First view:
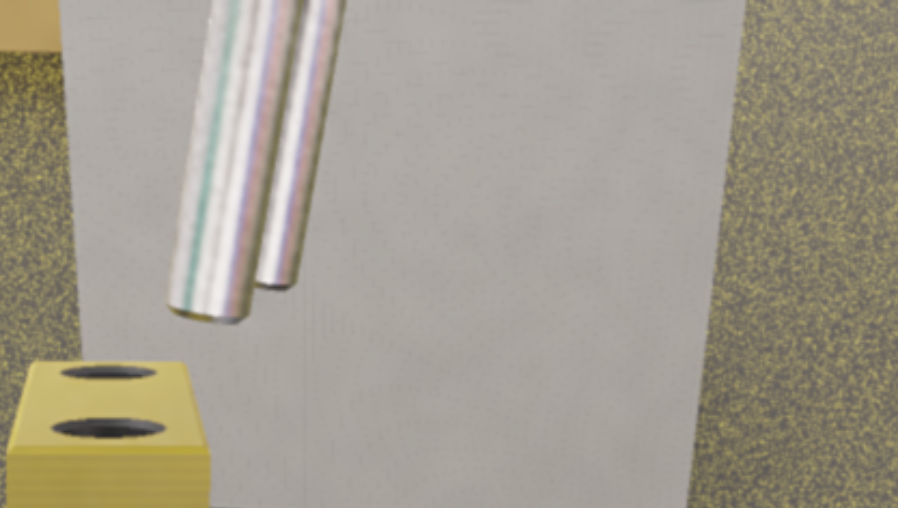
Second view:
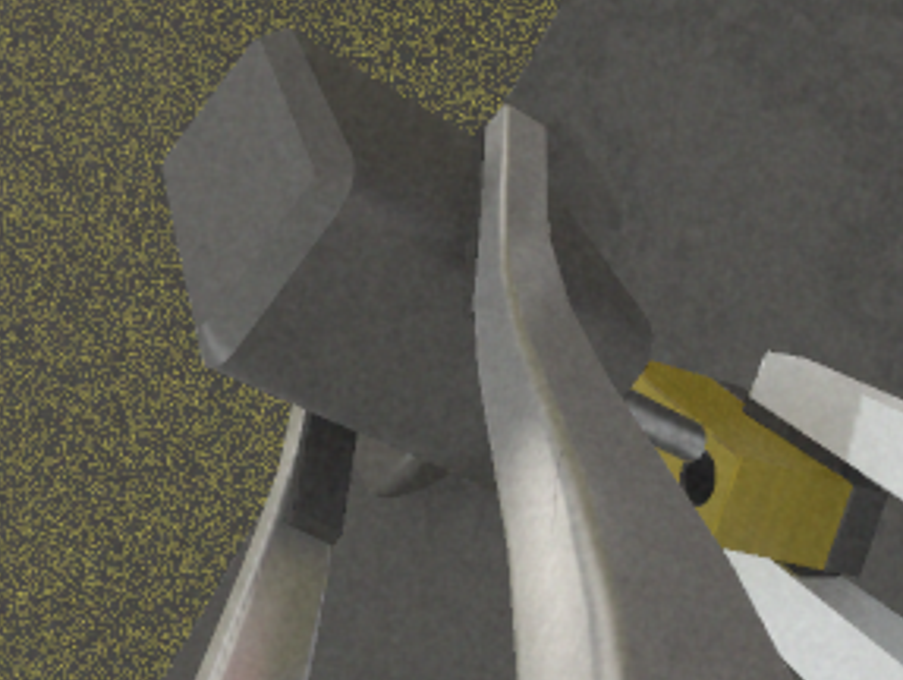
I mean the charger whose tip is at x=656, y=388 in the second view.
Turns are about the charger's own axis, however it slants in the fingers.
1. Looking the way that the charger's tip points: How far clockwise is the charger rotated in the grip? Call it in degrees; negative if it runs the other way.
-16.7

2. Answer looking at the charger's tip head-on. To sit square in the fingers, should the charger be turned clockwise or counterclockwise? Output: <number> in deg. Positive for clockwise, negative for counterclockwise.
-16.7

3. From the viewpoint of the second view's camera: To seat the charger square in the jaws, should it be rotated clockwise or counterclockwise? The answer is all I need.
clockwise

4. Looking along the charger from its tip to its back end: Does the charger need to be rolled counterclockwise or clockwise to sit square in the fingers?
counterclockwise
